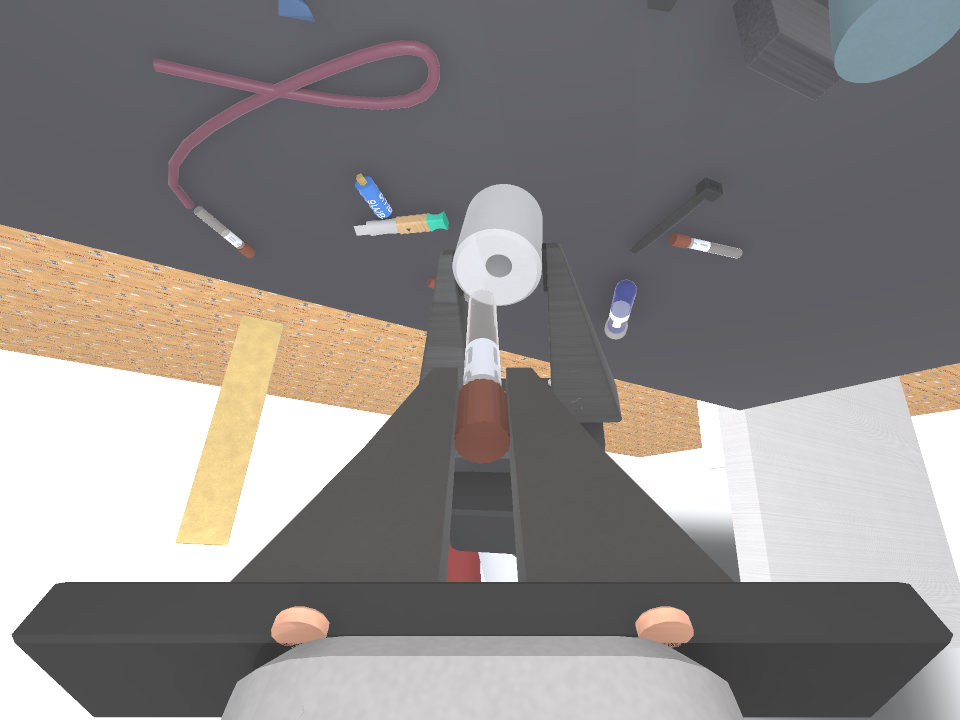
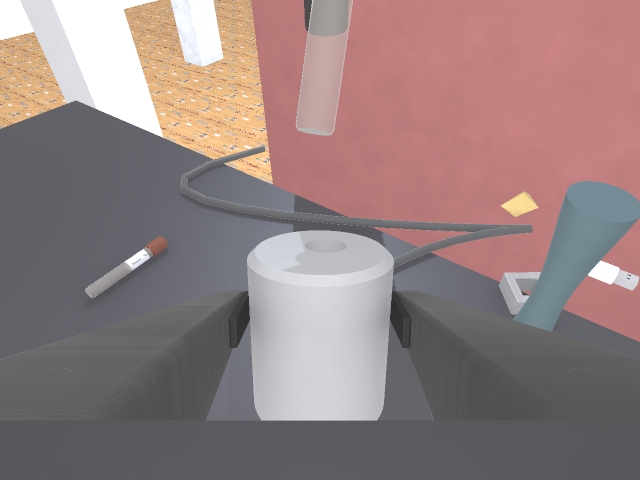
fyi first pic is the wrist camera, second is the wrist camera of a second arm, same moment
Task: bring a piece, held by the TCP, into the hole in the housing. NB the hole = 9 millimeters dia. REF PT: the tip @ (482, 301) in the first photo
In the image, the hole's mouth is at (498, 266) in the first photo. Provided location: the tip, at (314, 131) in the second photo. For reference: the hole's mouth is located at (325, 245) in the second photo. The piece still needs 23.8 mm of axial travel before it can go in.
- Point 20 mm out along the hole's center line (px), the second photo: (327, 152)

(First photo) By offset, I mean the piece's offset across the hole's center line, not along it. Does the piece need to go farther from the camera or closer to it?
Farther from the camera, by 2.3 mm.
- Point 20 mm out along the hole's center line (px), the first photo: (493, 301)
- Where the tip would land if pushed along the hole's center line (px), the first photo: (489, 258)

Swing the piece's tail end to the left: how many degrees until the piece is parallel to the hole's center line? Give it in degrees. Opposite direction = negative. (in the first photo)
4.4

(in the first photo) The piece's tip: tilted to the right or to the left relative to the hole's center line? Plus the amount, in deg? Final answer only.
Left, 4.4°
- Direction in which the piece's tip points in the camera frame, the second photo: [-0.14, 0.98, 0.11]

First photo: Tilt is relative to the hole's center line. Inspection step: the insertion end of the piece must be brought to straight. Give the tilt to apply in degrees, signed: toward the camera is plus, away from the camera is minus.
13.4°
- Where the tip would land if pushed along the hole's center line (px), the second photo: (313, 240)
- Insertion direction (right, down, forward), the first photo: [0.11, -0.69, 0.71]
